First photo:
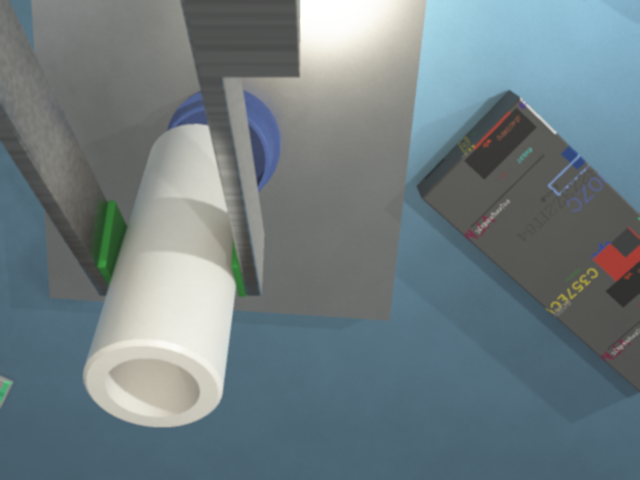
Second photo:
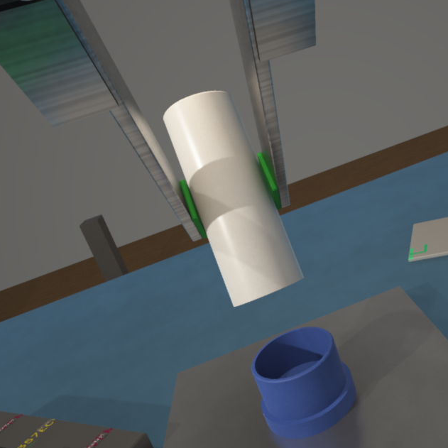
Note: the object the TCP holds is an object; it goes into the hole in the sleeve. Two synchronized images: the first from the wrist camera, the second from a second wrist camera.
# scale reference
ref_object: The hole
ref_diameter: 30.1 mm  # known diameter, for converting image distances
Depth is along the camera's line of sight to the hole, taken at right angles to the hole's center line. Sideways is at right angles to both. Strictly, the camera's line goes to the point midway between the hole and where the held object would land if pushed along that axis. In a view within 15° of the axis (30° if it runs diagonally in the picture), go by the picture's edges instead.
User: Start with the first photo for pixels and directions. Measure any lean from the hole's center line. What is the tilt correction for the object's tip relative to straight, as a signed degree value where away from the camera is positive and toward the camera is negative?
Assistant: +18°
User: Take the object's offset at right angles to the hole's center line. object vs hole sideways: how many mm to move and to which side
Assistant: 2.6 mm, right
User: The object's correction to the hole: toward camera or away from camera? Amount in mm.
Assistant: Away from camera, 4.3 mm.
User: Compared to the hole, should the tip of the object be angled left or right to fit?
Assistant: Right.
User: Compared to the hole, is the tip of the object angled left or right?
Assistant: Left.
